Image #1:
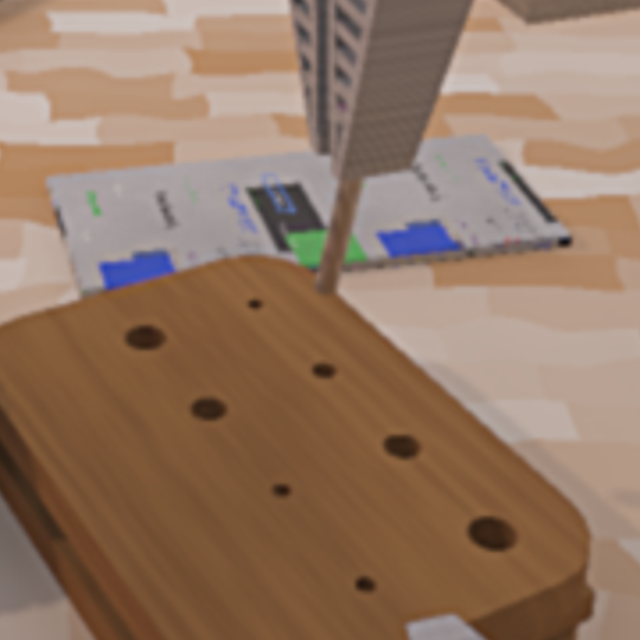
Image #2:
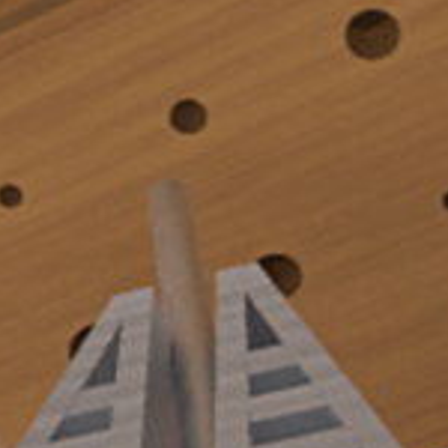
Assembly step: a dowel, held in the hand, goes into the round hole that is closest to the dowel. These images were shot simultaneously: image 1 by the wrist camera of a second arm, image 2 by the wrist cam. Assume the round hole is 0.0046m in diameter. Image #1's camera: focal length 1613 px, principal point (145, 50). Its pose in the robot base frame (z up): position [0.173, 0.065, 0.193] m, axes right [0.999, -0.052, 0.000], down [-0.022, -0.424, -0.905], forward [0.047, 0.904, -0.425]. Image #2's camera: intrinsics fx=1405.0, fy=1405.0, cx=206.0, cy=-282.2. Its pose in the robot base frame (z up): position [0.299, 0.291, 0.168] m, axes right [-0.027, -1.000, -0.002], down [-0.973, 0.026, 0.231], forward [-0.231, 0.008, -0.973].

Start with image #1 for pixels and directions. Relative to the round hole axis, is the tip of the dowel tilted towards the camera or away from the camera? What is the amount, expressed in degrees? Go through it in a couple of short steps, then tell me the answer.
If it were straight, the dowel would be seen about 57° from end-on
It's seen about 52° from end-on
Its back end leans 57 - 52 = 5° towards the camera, so its tip points away from the camera
Answer: 5 deg away
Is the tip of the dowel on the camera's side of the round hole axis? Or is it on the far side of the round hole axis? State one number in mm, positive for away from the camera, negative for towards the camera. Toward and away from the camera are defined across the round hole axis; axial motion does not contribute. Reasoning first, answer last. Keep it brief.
Image #1: tip at (325, 290), round hole at (324, 370)
Image #2: tip at (168, 194), round hole at (188, 116)
Let g be the gap along the axis, d the offset away from image #1's camera, and s the offset to the right in image #1
s ≈ -0.6 mm
In image #1 it looks 13.6 mm out along the axis: 0.81 g + 0.59 d = 13.6
In image #2 it looks -1.9 mm across the axis (right is positive): -0.99 d + 0.13 s = -1.9
Solving: g = 15.4 mm, d = 1.8 mm
Answer: +1.8
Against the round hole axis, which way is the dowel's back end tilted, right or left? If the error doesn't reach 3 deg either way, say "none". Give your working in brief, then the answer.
Tip at (325, 290)
20 mm back along its center line: (347, 197)
If it were straight, that would be at (331, 190)
The difference has a component of 16.5 px right
At about 6.05 px/mm, that's 16.5 / 6.05 = 2.7 mm
Its back end leans asin(2.7 / 20) = 8° that way, so its tip points left
Answer: Right
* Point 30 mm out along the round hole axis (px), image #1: (332, 224)
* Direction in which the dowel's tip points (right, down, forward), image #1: [-0.12, 0.85, 0.51]
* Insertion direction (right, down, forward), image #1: [0.00, 0.91, 0.42]
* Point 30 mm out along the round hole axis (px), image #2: (183, 278)
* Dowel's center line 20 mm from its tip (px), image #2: (184, 293)
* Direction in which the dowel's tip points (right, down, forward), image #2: [-0.10, -0.11, 0.99]
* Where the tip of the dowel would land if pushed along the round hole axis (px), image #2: (171, 118)
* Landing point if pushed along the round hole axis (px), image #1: (321, 364)
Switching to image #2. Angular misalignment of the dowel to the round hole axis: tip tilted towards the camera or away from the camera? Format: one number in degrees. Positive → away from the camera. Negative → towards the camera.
+7
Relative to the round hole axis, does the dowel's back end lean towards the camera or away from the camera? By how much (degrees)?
7 deg towards
